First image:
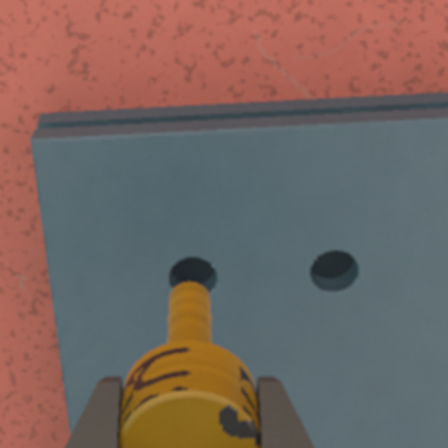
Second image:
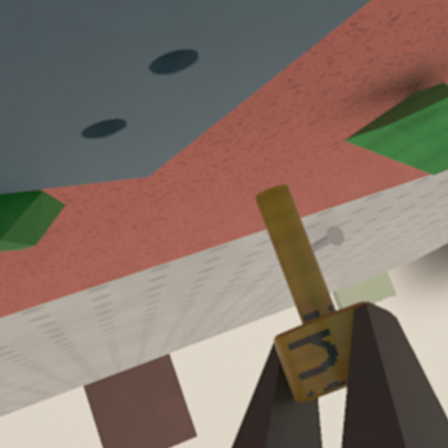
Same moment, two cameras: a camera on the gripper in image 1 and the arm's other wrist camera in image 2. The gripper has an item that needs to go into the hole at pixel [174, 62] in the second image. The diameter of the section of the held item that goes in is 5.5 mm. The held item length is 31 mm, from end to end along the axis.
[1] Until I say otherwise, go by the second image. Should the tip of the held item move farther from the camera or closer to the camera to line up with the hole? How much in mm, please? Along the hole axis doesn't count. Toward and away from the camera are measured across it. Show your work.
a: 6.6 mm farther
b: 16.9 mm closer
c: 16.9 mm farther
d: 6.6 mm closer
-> The second image: leading end at (271, 191), hole at (174, 62)
The first image: leading end at (189, 299), hole at (192, 278)
Let g be the gap along the axis, d the offset away from the second image's camera, and s the offset to the right in the second image
s ≈ 6.9 mm
In the second image it looks 23.0 mm out along the axis: 0.91 g + 0.41 d - 0.01 s = 23.0
In the first image it looks 2.9 mm out along the axis: 0.5 g - 0.63 d - 0.6 s = 2.9
Solving: g = 22.4 mm, d = 6.6 mm
Final answer: d
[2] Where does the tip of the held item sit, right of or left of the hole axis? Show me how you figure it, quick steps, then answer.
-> Leading end at (271, 191), hole at (174, 62)
Gap along the axis ≈ 22.4 mm
Pushed straight in, it lands at (222, 64)
Its miss has a component of 44.9 px right
Scale that way ≈ 6.48 px/mm
Offset = 44.9 / 6.48 = 6.9 mm
Final answer: Right
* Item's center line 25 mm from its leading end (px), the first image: (189, 416)
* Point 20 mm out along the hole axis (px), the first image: (193, 349)
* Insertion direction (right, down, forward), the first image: [0.00, -0.43, 0.90]
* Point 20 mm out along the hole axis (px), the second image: (218, 183)
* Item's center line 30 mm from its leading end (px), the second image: (342, 377)
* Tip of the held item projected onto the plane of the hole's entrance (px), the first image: (189, 225)
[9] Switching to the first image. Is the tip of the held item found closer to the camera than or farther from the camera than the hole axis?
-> Closer
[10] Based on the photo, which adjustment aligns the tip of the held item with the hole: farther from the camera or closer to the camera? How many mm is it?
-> Farther, 9.5 mm
